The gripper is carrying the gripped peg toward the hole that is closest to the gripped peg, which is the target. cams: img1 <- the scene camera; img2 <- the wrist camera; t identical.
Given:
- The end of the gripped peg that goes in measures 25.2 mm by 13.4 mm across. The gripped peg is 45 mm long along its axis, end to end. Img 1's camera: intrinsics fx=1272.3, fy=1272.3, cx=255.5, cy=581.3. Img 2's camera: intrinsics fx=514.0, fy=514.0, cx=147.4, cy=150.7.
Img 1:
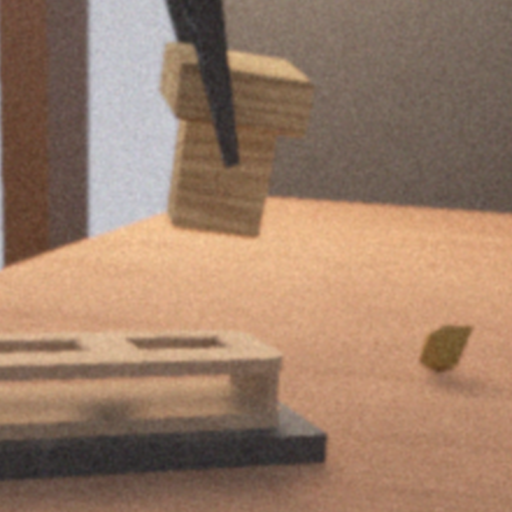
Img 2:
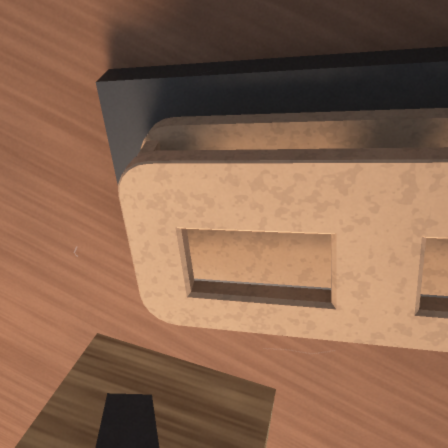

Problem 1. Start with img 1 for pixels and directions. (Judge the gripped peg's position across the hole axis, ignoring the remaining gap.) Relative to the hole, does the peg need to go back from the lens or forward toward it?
Back from the lens, 2.9 mm.
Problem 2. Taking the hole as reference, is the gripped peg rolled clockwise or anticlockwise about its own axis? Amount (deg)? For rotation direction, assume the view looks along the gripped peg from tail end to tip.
9° clockwise
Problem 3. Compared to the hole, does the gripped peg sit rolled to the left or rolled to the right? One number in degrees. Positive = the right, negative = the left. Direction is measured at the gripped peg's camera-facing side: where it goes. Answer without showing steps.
-9
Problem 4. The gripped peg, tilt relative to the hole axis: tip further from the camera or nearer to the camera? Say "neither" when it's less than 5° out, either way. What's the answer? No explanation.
Further
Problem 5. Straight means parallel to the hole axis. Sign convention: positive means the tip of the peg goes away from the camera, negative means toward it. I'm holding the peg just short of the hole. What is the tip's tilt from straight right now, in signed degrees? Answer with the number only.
8
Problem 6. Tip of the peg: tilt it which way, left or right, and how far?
7° to the right
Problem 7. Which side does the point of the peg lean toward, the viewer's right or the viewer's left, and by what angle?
The viewer's left, 7°
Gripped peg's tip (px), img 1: [211, 228]
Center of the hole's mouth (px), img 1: [180, 342]
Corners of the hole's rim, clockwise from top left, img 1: [126, 338], [216, 336], [234, 347], [141, 349]
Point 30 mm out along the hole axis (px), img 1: [183, 238]
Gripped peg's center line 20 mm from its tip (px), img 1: [222, 156]
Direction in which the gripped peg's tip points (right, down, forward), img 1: [-0.17, 0.86, 0.48]
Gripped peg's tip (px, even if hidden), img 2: [180, 391]
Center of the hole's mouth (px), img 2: [255, 268]
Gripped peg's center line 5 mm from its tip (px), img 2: [169, 418]
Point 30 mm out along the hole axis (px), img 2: [234, 402]
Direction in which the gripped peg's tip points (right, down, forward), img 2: [0.36, -0.32, 0.88]
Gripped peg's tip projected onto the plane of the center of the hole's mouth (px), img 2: [218, 244]
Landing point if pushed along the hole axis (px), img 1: [207, 345]
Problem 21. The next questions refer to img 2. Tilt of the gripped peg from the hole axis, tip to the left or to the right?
Right
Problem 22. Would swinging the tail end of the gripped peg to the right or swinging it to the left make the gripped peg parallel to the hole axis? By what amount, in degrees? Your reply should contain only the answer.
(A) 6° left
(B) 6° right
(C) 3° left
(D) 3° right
B
